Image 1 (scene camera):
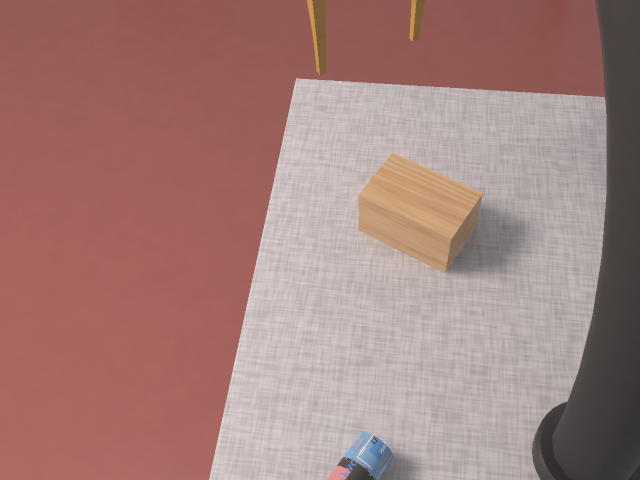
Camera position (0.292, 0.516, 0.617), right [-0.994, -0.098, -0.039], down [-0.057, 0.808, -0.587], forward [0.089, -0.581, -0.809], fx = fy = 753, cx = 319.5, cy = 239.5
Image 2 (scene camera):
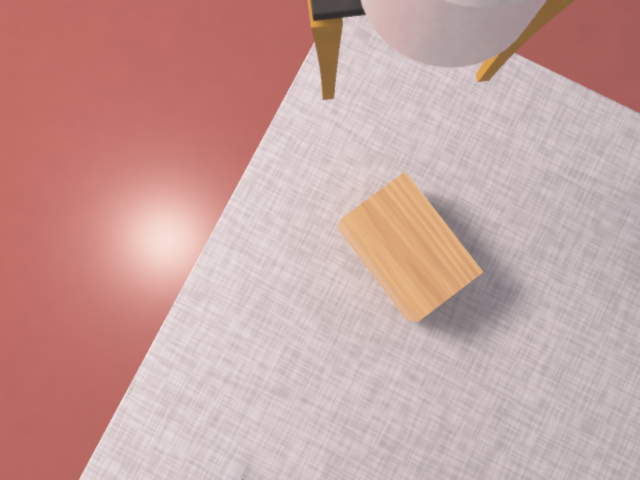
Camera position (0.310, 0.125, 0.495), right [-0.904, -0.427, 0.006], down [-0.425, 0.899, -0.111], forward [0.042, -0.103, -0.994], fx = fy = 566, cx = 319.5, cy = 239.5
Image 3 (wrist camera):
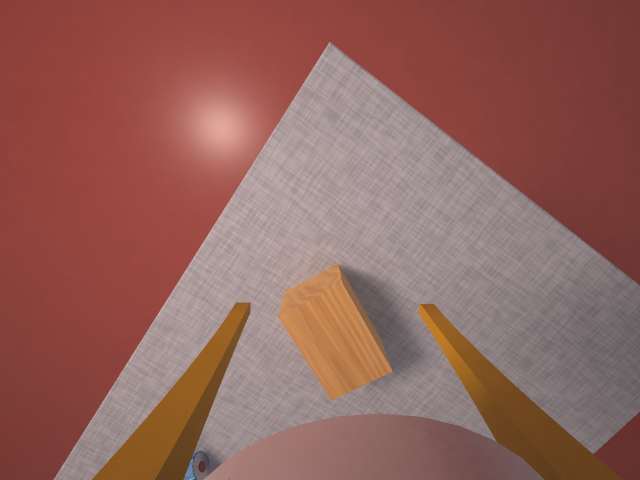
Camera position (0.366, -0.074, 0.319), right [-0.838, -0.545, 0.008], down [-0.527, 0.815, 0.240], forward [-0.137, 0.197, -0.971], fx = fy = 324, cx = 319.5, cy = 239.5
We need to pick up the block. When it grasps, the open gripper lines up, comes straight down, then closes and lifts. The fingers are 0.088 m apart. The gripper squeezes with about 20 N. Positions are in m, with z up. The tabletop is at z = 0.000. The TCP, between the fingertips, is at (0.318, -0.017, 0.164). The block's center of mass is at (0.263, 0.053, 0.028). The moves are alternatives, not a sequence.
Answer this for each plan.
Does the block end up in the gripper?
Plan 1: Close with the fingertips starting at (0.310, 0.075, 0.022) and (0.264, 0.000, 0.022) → Yes
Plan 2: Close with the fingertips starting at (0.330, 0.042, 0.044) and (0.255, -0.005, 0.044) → No
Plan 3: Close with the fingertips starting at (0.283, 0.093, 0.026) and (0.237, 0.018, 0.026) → Yes
